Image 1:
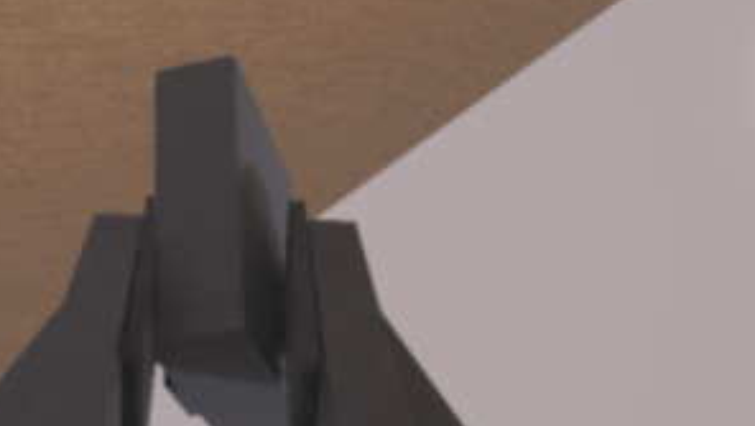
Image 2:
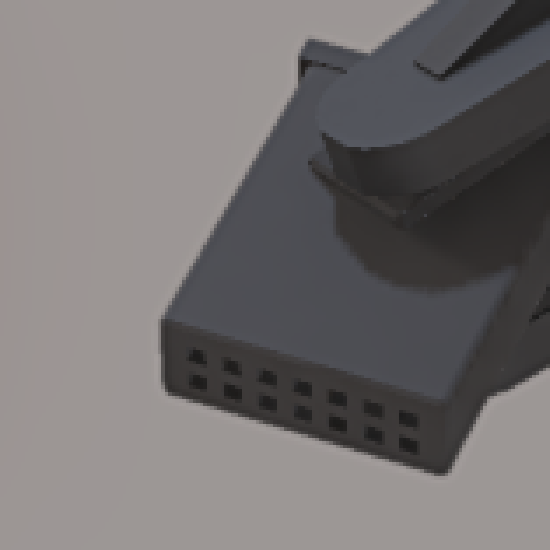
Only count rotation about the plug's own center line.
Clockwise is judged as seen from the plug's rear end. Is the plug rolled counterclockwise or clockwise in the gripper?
Counterclockwise
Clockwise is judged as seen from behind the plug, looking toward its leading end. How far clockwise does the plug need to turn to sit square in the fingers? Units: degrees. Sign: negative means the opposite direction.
18
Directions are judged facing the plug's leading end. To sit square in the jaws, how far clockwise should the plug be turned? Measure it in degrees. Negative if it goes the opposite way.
-18
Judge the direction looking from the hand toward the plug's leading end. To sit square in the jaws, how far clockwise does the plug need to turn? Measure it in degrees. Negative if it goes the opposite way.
18
